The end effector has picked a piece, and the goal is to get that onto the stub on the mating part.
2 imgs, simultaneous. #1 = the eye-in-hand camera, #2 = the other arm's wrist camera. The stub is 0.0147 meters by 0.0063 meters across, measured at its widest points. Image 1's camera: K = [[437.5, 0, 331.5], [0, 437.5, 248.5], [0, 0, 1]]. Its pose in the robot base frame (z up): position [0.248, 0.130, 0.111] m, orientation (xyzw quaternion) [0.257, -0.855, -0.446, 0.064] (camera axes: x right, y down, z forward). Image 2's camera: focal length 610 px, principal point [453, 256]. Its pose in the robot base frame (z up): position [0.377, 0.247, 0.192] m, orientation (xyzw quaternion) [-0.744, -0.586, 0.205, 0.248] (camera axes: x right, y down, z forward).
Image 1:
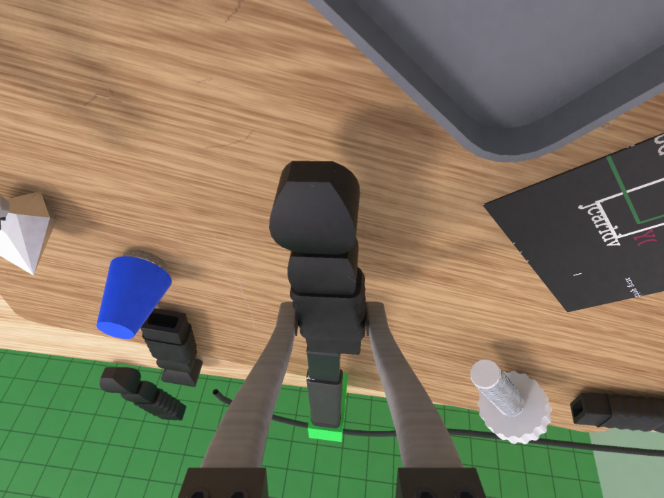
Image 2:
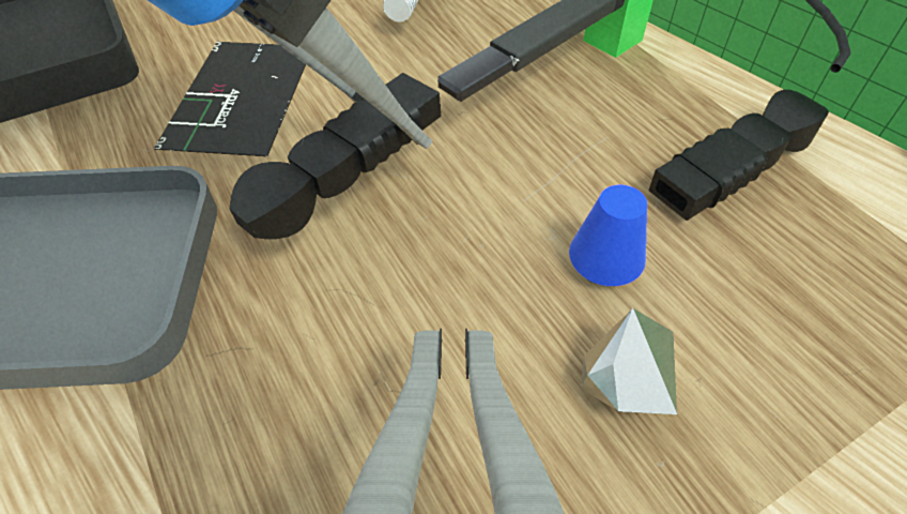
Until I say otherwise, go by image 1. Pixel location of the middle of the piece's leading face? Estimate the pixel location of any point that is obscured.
[335, 339]
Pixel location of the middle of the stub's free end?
[323, 346]
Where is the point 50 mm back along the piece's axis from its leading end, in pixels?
[325, 268]
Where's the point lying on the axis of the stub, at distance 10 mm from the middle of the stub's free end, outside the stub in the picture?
[323, 336]
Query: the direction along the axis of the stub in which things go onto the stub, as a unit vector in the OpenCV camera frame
[0.00, 0.60, 0.80]
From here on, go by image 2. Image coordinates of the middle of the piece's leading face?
[422, 94]
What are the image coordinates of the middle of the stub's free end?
[447, 90]
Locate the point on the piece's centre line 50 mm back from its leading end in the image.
[331, 159]
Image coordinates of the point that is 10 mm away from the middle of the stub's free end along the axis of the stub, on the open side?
[429, 101]
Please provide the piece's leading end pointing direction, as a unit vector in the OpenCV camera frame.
[0.67, -0.61, 0.43]
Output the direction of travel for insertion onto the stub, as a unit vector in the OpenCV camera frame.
[0.73, -0.55, 0.41]
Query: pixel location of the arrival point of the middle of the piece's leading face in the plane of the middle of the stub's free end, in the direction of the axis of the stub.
[438, 84]
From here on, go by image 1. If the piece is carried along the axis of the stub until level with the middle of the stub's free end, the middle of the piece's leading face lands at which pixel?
[335, 348]
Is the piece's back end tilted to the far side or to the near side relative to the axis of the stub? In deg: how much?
far side, 2°
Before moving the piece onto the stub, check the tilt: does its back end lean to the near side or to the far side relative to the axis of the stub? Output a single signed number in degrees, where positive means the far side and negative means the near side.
2
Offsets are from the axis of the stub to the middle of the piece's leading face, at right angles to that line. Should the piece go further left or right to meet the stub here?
left
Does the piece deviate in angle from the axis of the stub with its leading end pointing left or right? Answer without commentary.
right
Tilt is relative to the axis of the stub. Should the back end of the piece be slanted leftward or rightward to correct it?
It should be slanted rightward.
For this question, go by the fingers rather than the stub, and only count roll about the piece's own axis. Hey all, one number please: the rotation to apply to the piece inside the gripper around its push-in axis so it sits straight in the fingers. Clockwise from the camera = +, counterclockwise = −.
-6°
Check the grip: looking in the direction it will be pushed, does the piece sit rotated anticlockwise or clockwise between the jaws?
It sits rotated clockwise between the jaws.
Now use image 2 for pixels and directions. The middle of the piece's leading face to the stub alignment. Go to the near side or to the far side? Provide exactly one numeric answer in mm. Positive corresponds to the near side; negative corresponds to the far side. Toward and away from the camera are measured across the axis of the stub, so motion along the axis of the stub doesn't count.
3.5
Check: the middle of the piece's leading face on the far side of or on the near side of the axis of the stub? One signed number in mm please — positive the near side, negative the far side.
-3.5
